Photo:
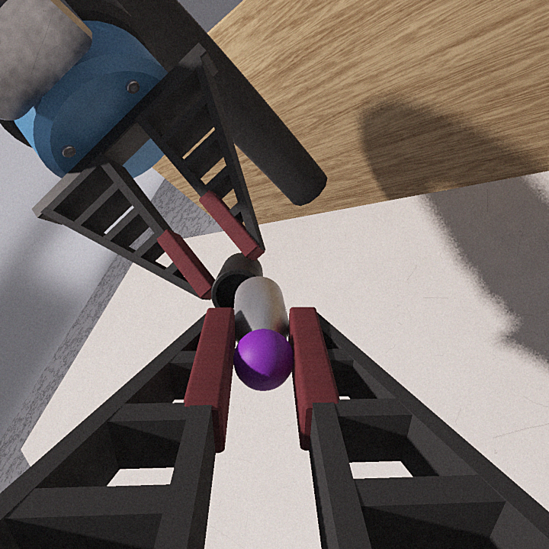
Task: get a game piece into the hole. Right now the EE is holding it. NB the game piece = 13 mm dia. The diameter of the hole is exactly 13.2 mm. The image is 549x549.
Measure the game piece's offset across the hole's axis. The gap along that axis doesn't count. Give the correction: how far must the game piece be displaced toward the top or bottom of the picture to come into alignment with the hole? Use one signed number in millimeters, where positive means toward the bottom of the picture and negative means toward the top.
+2 mm

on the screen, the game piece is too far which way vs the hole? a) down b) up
b

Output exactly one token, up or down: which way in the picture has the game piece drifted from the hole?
up

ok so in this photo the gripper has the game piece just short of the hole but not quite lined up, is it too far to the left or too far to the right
too far to the right

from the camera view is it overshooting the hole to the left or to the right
to the right

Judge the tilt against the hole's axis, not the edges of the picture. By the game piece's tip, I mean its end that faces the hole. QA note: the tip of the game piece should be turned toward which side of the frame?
Right

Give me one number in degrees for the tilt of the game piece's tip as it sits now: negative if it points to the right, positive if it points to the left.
+1.5°

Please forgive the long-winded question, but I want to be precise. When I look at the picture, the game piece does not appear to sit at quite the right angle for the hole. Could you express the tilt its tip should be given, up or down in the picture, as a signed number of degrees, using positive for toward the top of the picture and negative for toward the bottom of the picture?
-7.5°
